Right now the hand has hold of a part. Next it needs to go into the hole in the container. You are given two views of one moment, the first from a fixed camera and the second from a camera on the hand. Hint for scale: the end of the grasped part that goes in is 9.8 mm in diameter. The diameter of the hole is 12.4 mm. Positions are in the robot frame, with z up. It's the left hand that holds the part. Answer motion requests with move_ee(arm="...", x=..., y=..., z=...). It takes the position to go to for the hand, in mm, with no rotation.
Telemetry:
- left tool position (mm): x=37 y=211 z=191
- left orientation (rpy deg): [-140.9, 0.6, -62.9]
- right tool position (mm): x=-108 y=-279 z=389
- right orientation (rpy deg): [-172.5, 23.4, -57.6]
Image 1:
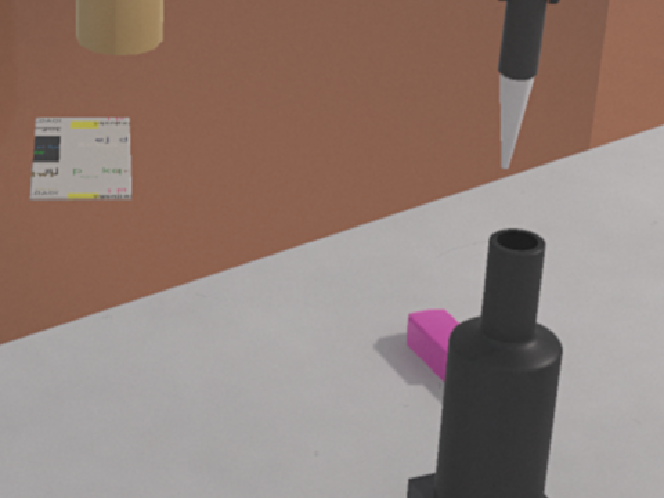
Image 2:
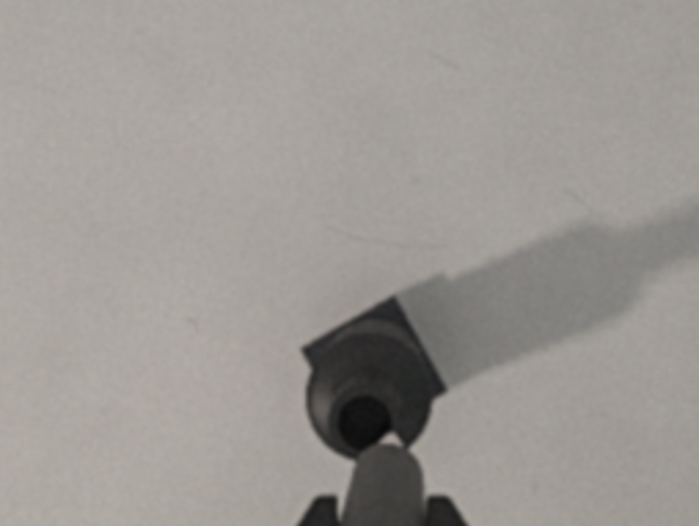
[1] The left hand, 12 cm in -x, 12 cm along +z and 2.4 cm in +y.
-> move_ee(arm="left", x=-83, y=235, z=311)

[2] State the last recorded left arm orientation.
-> [-140.9, 0.6, -62.9]

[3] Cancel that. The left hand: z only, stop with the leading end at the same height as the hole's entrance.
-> move_ee(arm="left", x=37, y=211, z=166)
